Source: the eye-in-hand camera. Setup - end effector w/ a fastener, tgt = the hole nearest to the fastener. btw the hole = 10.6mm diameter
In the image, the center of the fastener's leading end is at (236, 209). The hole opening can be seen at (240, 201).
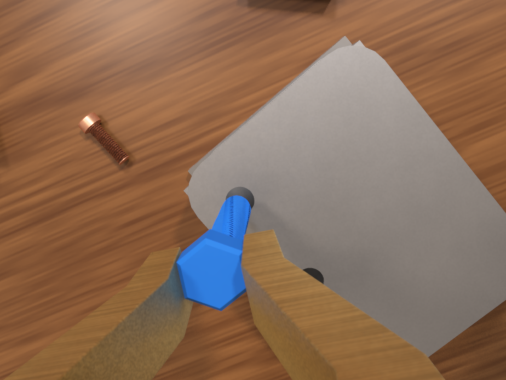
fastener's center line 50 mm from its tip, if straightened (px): (221, 252)
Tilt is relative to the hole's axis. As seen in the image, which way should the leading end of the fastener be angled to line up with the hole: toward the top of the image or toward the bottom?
bottom
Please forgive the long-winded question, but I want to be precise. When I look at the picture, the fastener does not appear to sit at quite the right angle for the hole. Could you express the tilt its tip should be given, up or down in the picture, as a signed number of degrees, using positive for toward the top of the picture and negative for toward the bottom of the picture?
-1.6°
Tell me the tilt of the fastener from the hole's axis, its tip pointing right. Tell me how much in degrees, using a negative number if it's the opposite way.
0.6
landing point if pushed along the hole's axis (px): (239, 200)
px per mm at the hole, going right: 2.7
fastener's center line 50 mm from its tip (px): (219, 257)
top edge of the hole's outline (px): (239, 186)
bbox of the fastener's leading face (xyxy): [222, 195, 250, 222]
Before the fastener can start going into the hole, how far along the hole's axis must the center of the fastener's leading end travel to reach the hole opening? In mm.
Unclear from nearly end-on: roughly 0 to 18 mm. A side view would help.
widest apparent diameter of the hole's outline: 29 px
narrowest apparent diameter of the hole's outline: 28 px
